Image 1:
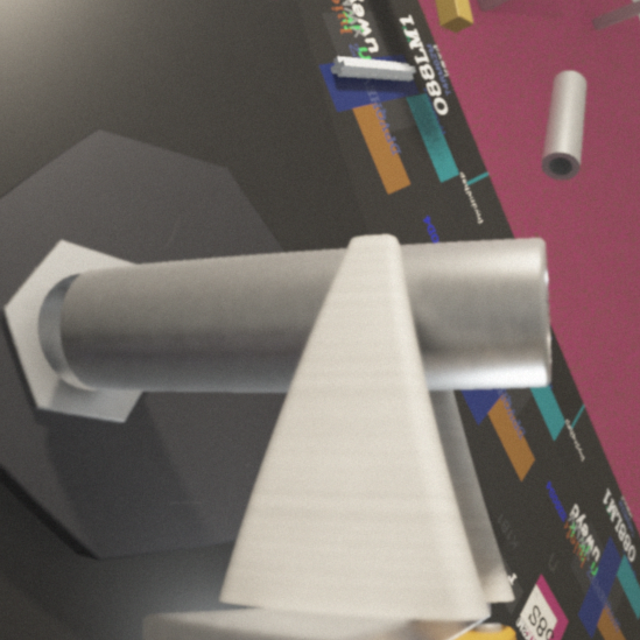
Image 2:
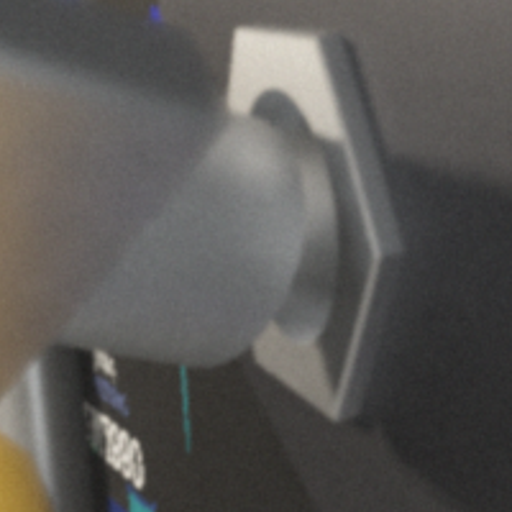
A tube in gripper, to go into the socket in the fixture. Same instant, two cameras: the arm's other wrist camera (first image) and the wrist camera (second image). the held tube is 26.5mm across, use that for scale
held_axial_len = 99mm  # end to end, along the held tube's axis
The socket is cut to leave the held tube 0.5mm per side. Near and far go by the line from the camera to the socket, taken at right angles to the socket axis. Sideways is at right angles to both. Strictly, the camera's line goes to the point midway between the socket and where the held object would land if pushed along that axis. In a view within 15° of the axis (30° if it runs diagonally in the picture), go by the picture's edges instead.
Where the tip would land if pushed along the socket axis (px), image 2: [289, 227]
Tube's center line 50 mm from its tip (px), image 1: [290, 322]
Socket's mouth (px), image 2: [285, 216]

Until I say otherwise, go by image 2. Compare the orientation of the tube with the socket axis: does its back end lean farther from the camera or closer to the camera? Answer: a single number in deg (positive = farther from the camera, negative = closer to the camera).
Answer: -22

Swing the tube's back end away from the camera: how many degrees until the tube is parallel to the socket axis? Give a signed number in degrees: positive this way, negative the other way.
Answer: +22
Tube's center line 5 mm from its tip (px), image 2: [181, 232]
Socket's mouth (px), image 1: [89, 330]
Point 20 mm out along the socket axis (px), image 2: [106, 248]
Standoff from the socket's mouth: 8 mm
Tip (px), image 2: [218, 241]
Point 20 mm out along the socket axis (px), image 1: [120, 311]
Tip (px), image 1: [99, 329]

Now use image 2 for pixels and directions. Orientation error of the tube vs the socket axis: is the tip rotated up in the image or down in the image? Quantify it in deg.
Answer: Down, 18°

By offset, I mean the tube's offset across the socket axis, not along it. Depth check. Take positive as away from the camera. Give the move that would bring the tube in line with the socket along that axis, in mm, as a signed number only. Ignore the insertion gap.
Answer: +1

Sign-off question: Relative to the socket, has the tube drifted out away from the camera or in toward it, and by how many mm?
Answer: In toward the camera, 1 mm
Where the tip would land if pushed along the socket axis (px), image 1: [87, 335]

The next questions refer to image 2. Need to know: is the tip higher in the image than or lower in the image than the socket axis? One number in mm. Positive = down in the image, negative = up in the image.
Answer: +1
